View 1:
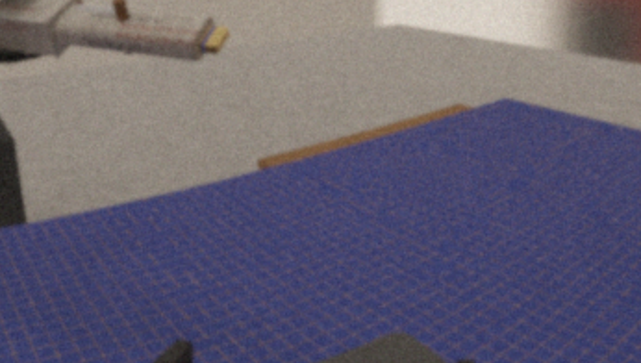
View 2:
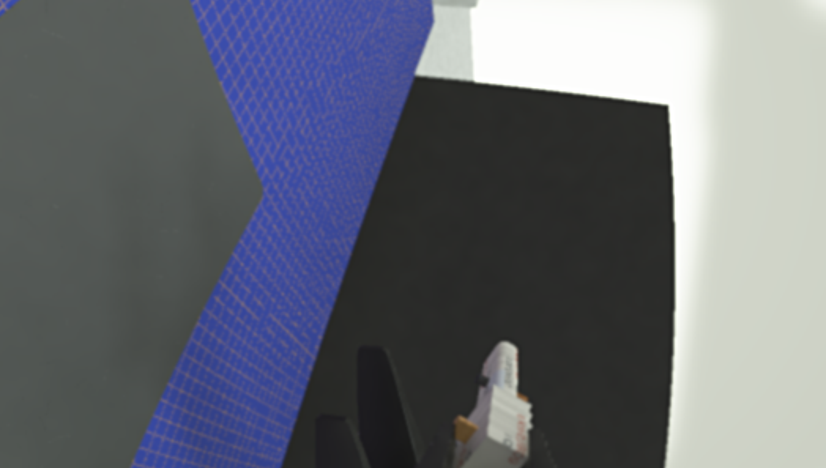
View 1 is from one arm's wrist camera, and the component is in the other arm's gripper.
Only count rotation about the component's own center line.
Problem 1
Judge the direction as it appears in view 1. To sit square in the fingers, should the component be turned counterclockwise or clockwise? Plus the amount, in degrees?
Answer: clockwise, 29 degrees
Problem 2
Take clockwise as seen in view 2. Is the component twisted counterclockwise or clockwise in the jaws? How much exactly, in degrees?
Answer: clockwise, 29 degrees
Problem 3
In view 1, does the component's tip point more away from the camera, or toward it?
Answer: toward
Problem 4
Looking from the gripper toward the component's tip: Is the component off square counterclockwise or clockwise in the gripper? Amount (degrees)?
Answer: clockwise, 29 degrees
